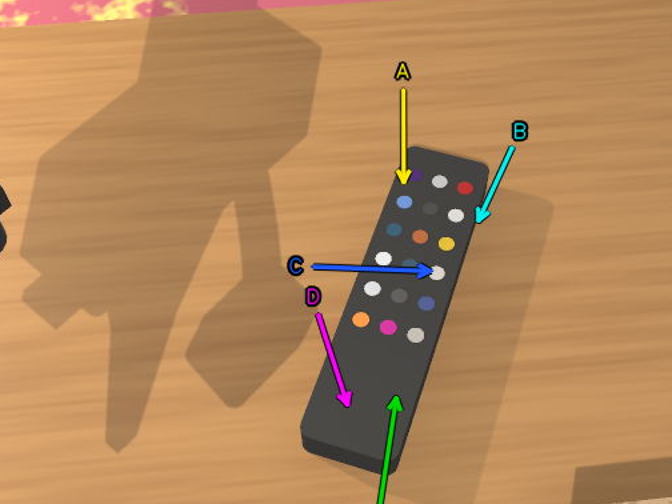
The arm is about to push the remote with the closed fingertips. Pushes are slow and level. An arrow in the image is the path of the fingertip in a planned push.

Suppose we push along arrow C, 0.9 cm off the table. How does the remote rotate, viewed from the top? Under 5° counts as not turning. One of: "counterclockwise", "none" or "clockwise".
clockwise
